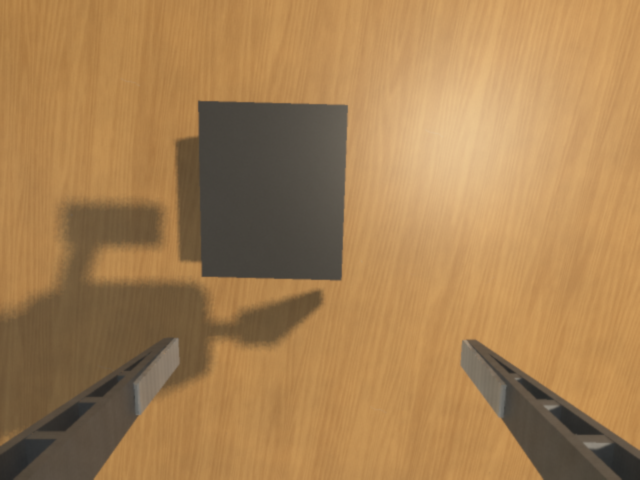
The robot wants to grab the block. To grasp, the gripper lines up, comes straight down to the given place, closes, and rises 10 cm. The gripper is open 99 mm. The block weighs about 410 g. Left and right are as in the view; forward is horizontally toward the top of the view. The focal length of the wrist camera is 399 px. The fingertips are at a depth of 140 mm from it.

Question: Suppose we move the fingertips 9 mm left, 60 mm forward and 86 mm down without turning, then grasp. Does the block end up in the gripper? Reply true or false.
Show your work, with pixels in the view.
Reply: Open fingertips: (213, 178) and (395, 179)
Their height above the table: 50 mm
Way in: clear.
The fingers overlap it by 45 mm from their tips.
Width at the pads: 62 mm
Once gripped, the pads press on it head-on.
Weight: about 410 g
Center of mass: (282, 190), 7 mm horizontally from the middle of where it's gripped
The pads can hold that.
Answer: true
